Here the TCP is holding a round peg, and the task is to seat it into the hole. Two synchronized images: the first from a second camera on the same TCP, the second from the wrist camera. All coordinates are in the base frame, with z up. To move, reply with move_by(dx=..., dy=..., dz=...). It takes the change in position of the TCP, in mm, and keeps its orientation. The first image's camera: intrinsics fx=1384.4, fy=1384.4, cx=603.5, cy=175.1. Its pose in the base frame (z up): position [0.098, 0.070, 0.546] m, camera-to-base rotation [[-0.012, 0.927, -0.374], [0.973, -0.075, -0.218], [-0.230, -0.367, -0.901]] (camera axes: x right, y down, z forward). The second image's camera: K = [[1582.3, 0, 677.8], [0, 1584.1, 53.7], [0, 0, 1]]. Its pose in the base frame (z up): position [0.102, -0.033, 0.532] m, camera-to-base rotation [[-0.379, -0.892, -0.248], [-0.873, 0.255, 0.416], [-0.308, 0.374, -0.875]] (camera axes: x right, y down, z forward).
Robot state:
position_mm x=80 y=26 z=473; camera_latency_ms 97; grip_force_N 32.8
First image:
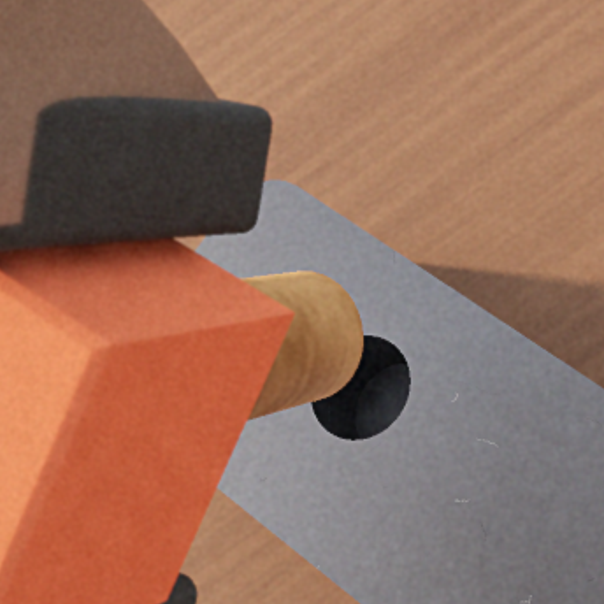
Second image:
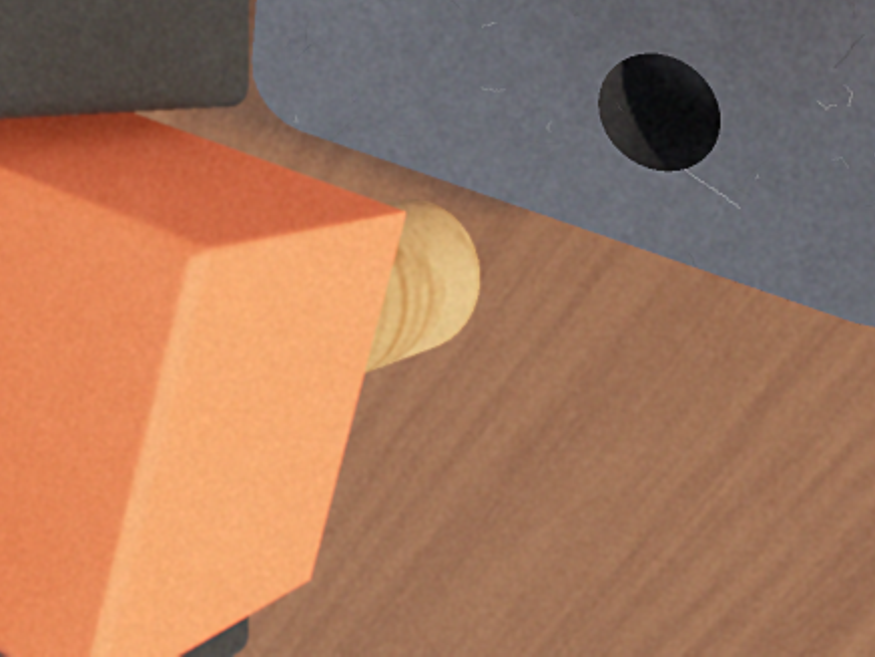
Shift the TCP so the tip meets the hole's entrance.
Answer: move_by(dx=-3, dy=-7, dz=-26)

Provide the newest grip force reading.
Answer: 32.8 N

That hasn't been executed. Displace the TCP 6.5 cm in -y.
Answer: move_by(dx=0, dy=-65, dz=0)
